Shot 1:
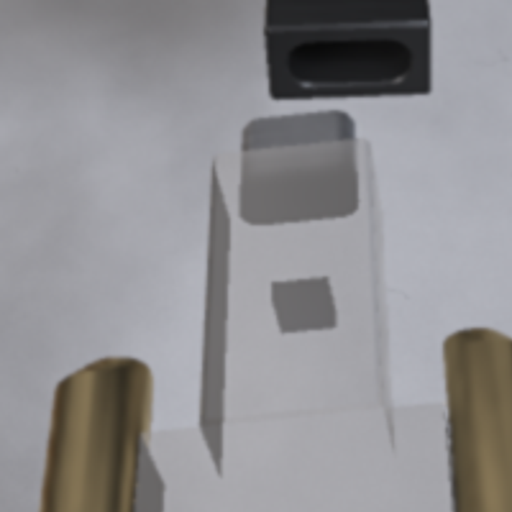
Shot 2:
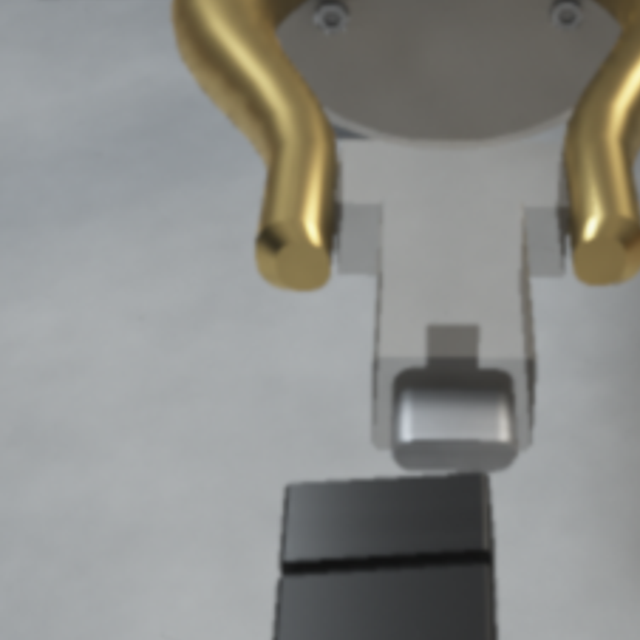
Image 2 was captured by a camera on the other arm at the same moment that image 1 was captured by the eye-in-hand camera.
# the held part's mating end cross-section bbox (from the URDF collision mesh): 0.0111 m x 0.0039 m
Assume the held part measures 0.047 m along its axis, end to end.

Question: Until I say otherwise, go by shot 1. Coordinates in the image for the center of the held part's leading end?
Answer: [298, 126]
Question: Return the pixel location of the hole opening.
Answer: [349, 63]
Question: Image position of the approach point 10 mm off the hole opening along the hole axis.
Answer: [350, 127]
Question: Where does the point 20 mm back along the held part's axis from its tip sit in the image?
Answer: [299, 300]
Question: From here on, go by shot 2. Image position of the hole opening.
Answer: [392, 509]
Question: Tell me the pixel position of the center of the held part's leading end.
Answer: [454, 455]
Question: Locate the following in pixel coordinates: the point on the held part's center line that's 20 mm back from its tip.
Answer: [452, 319]
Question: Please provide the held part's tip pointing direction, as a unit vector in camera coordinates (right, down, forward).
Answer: [0.05, 0.58, -0.81]
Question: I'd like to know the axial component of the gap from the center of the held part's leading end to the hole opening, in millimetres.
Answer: 7.1
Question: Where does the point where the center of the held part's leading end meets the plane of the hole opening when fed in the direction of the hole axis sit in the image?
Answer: [455, 521]
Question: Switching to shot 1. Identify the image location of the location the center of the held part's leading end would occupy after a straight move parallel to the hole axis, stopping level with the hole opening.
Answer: [299, 82]
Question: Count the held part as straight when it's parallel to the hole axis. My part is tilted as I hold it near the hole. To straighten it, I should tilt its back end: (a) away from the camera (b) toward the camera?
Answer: b
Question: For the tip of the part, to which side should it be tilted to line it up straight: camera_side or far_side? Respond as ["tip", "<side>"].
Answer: ["tip", "far_side"]
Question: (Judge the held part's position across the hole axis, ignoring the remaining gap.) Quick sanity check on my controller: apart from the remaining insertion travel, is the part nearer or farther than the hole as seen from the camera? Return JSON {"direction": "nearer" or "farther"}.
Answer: {"direction": "farther"}
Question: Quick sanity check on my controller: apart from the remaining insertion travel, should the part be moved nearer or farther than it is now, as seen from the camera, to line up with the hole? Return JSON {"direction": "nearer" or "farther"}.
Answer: {"direction": "nearer"}
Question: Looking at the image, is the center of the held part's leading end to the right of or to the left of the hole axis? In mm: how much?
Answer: 5.0 mm left
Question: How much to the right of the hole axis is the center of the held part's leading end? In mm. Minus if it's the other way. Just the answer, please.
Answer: -5.0
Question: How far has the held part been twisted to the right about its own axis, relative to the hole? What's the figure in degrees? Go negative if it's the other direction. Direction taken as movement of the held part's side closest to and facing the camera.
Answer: -5
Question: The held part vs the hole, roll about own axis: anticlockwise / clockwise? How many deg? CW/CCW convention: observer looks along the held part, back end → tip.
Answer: 5° anticlockwise
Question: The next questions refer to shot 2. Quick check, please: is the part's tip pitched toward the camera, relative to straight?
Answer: Yes
